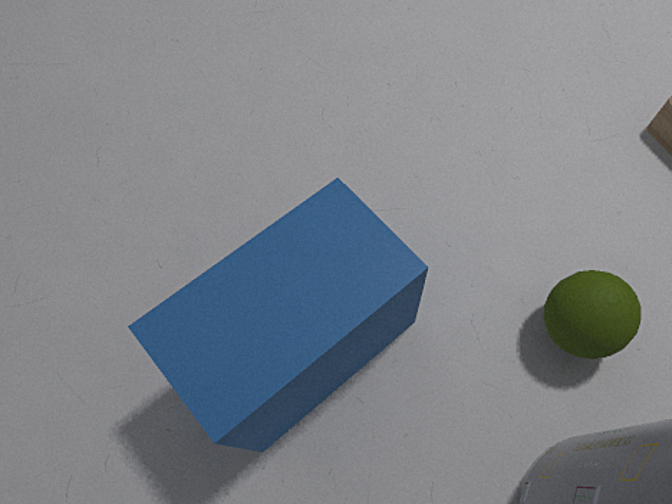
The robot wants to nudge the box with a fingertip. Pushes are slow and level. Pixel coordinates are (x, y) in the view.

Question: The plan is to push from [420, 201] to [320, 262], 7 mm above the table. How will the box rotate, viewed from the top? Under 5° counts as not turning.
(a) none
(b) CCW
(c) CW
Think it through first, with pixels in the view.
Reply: In the view, it goes mostly left.
The center of mass is at [297, 324]. Projected to the push's height, it's at [306, 340].
The push's line passes above the center of mass.
Pushing left, above the center of mass, turns it counterclockwise.
Answer: b
